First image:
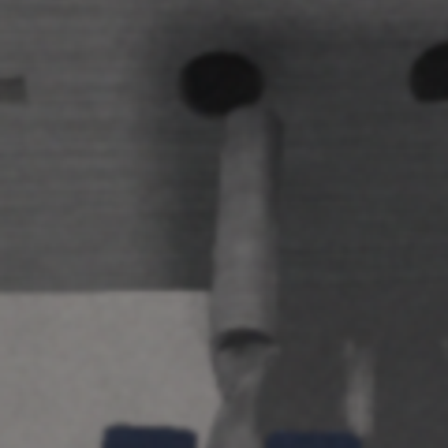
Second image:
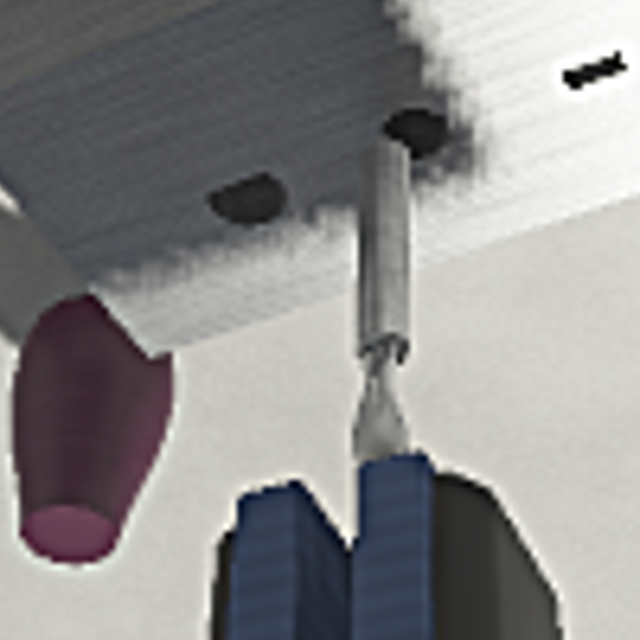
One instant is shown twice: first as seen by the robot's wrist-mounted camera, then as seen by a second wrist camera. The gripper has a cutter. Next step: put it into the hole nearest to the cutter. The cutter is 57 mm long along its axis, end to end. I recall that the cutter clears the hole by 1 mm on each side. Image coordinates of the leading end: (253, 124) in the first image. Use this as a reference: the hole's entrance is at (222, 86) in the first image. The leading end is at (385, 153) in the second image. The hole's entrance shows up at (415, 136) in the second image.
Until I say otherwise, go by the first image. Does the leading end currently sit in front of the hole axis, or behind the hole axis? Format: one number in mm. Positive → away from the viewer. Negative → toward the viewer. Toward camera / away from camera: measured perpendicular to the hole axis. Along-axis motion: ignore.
1.4
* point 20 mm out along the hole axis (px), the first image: (209, 258)
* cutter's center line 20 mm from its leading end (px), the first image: (245, 300)
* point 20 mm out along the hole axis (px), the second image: (417, 285)
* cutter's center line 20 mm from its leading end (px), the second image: (383, 307)
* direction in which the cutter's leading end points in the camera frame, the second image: [0.01, -0.64, 0.77]
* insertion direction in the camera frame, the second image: [0.00, -0.63, 0.77]
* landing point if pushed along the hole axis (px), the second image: (385, 133)
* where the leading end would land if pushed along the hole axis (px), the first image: (254, 101)
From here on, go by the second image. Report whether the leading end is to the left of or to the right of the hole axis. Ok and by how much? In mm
3.0 mm left
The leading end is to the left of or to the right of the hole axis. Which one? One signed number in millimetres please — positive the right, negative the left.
-3.0
